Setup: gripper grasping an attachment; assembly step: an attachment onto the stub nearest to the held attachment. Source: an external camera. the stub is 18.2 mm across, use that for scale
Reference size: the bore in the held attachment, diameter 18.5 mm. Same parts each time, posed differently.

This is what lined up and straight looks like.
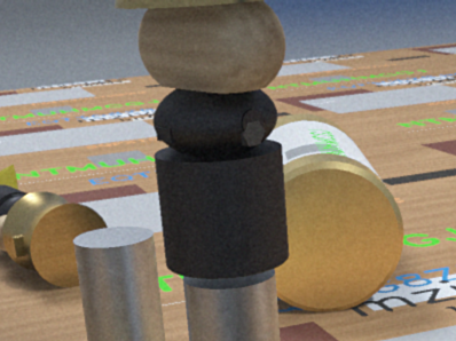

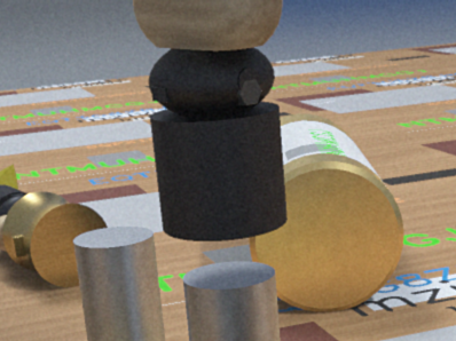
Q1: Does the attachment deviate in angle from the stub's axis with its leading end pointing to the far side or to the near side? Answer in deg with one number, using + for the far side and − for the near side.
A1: 0.0
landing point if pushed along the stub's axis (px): [229, 274]

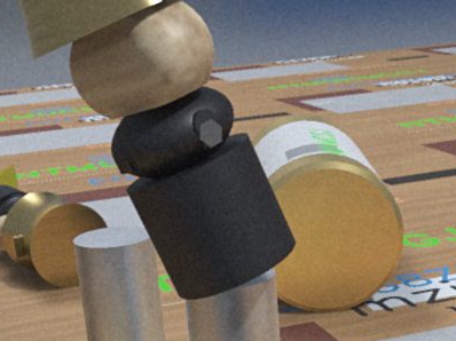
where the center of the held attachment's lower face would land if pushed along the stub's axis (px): [238, 289]

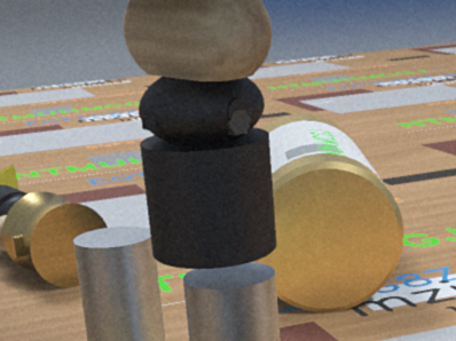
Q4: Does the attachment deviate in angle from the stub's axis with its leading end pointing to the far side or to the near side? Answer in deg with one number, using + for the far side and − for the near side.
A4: 1.0
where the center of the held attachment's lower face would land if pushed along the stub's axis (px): [217, 276]

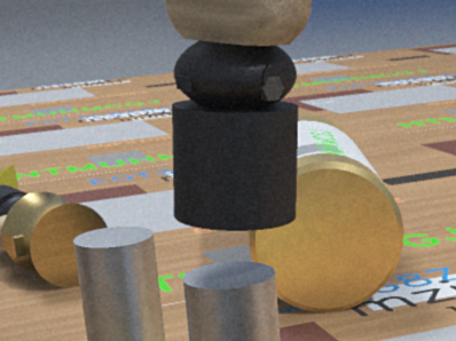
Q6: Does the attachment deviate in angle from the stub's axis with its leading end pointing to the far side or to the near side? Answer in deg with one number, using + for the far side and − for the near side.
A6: -1.2
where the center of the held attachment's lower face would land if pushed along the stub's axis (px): [239, 266]

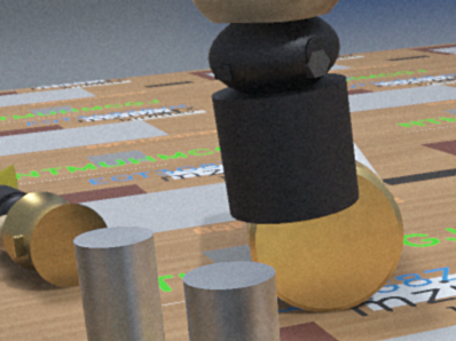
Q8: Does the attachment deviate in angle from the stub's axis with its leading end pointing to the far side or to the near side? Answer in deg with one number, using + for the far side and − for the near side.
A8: 1.1
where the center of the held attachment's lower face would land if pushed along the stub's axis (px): [299, 281]

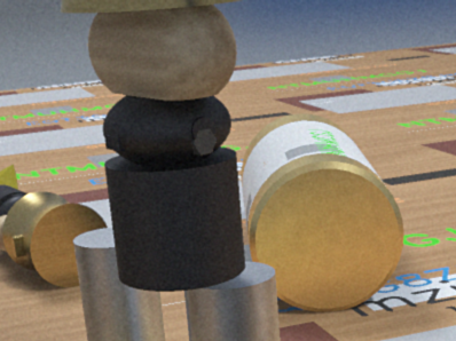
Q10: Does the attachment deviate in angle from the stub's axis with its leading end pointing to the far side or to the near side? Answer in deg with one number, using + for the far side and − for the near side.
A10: 0.0
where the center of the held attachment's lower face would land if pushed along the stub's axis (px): [184, 287]

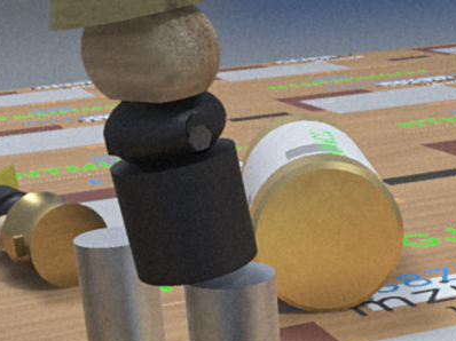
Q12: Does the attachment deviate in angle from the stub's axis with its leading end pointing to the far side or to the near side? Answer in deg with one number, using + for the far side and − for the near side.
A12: 1.5
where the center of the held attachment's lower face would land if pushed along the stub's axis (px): [199, 276]
